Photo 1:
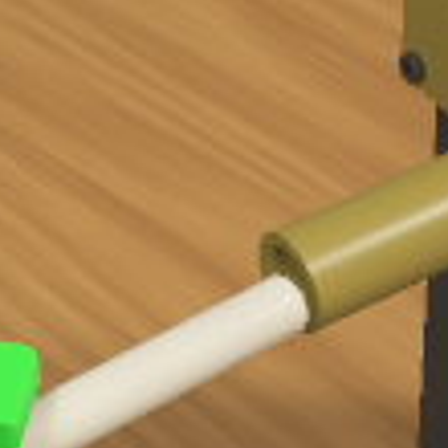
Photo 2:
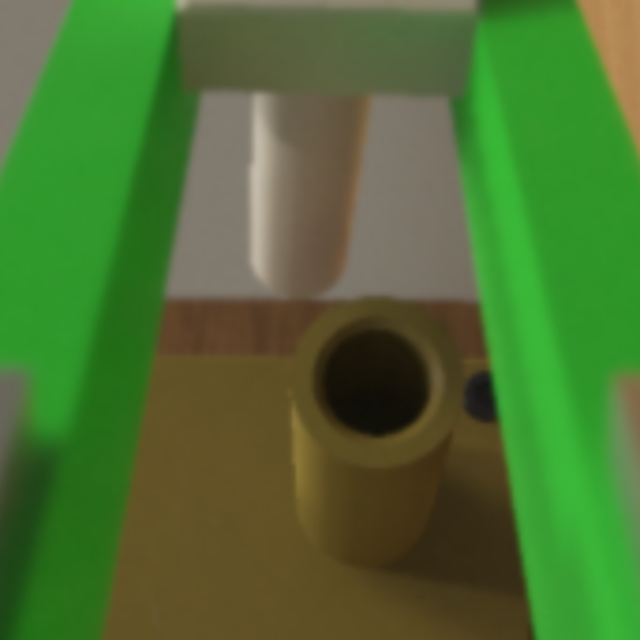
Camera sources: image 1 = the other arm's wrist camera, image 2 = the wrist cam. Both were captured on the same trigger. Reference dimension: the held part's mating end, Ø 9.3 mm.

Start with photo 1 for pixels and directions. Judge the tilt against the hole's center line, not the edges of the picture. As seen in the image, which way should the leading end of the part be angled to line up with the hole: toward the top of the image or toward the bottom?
bottom
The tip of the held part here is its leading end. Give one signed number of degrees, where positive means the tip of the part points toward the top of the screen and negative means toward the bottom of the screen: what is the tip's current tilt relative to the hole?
3
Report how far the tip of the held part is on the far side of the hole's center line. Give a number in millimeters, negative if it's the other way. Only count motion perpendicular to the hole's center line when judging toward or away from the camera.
-13
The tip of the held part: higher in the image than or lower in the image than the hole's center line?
lower
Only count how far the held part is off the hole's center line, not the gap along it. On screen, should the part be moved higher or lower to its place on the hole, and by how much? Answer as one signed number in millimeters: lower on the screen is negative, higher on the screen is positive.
+3 mm
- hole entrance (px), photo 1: (288, 283)
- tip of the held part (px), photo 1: (293, 300)
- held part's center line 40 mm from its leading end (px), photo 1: (70, 417)
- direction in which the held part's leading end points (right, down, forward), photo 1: [0.83, -0.36, 0.42]
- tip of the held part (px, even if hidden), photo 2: (299, 257)
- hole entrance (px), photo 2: (377, 380)
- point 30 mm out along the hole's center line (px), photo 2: (387, 298)
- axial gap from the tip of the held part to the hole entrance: 6 mm
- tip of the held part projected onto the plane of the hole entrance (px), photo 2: (299, 276)
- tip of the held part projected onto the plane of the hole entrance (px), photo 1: (328, 284)
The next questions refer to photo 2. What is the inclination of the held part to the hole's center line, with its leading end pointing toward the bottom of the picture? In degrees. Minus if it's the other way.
2
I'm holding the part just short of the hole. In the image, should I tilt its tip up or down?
Up
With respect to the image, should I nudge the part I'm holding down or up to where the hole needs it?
down
